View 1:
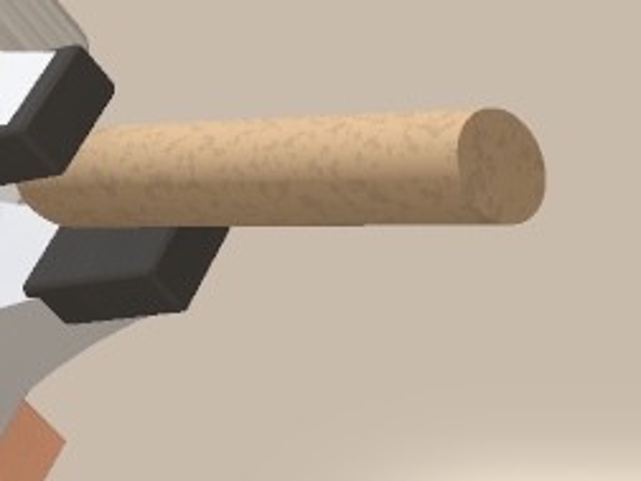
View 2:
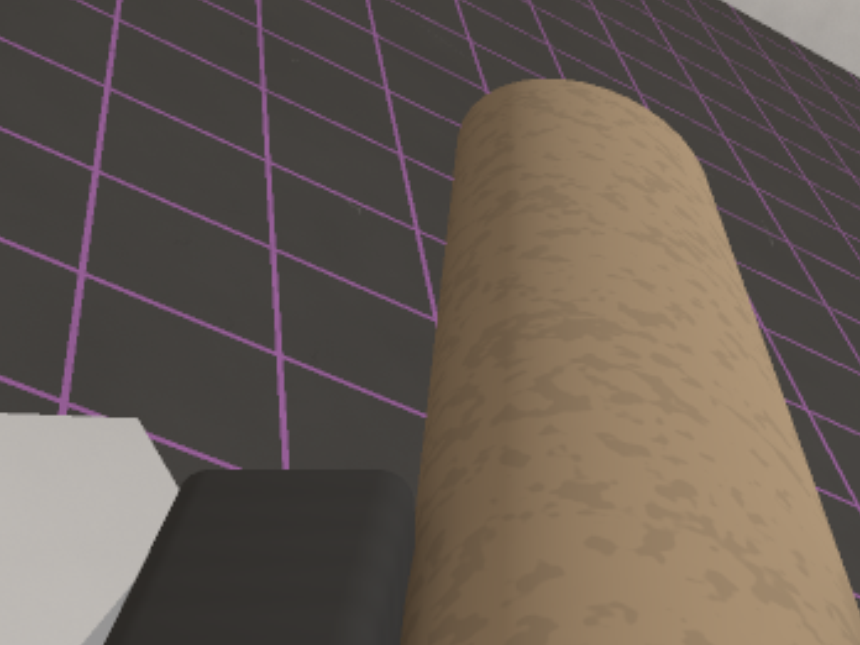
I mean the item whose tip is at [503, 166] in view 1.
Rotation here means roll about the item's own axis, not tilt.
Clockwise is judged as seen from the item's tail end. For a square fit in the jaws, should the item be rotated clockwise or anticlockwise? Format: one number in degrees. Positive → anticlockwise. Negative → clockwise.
28
